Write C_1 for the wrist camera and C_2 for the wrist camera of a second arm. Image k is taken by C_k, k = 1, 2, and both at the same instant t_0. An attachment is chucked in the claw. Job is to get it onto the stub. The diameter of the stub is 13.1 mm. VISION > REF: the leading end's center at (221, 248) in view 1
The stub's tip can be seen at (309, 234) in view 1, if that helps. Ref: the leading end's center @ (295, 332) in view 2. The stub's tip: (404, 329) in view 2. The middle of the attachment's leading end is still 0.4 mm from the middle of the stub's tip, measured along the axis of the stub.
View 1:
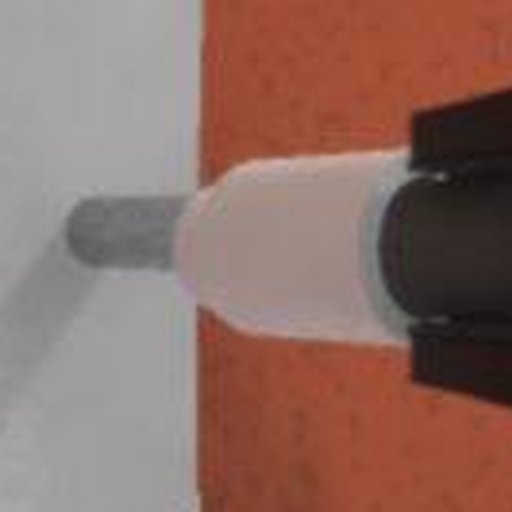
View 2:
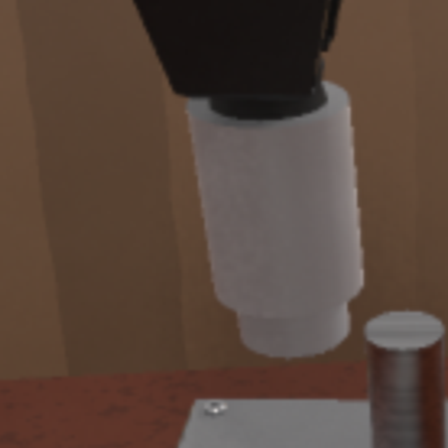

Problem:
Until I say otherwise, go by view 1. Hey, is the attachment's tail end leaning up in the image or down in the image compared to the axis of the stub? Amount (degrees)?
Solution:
up, 1°

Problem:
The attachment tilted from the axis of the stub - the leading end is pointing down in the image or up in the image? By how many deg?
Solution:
down, 1°
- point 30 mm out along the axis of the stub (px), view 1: (465, 237)
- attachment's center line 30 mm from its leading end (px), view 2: (275, 156)
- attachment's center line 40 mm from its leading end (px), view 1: (437, 248)
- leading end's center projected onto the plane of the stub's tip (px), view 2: (295, 334)

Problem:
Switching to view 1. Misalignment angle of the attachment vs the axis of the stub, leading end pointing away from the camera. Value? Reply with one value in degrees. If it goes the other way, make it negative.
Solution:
1

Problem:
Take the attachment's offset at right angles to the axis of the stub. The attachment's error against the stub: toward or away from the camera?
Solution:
Toward

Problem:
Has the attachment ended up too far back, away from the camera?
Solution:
No
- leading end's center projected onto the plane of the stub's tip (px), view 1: (219, 248)

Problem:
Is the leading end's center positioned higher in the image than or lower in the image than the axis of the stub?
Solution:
lower
